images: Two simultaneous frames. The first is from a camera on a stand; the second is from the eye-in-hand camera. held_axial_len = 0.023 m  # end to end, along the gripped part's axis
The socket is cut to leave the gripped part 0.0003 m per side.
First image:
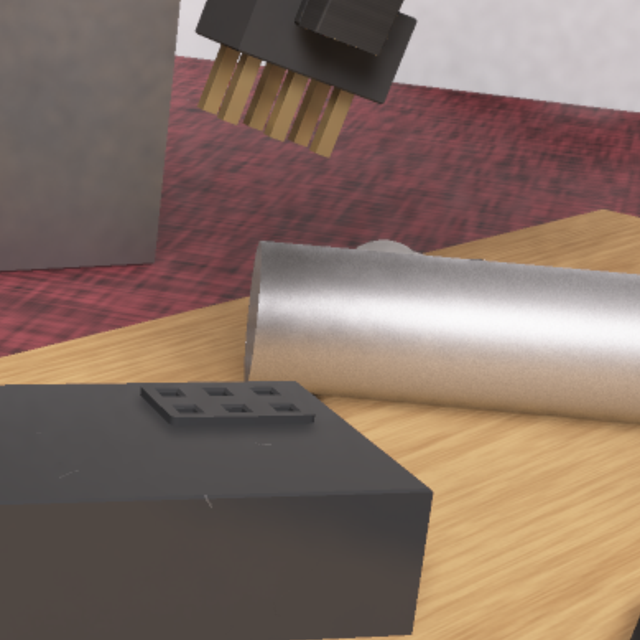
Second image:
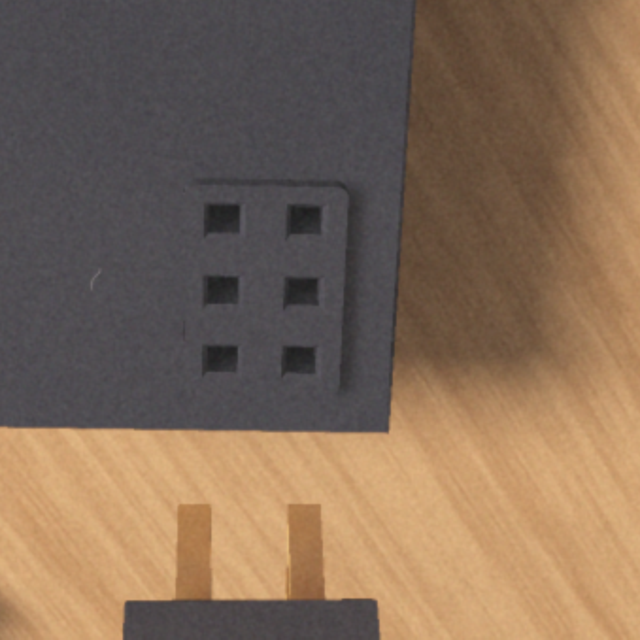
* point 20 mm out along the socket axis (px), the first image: (241, 275)
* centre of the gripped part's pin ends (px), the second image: (248, 576)
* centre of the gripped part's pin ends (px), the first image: (262, 132)
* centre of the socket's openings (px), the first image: (227, 399)
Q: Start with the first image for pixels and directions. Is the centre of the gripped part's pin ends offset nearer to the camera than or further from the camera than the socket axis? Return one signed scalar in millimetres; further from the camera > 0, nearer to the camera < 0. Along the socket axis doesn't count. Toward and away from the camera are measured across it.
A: -1
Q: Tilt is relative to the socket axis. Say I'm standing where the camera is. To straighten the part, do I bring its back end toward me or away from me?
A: Toward
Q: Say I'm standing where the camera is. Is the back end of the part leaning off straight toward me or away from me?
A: Away
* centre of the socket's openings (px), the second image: (263, 293)
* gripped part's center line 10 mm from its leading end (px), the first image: (287, 68)
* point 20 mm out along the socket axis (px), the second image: (266, 408)
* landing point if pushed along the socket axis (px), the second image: (247, 294)
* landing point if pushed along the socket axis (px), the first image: (231, 403)
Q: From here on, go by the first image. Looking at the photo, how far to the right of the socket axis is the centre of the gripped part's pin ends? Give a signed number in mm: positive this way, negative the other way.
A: 1
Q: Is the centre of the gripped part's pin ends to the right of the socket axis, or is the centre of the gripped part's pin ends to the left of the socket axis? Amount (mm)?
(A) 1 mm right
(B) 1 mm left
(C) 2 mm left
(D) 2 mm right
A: A
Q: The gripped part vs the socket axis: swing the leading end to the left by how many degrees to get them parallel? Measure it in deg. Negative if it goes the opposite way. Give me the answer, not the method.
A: -15.1
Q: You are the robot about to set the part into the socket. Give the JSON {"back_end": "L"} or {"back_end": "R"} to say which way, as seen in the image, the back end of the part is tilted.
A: {"back_end": "R"}
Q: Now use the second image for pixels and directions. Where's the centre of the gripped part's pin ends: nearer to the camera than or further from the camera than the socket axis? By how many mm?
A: 0 mm
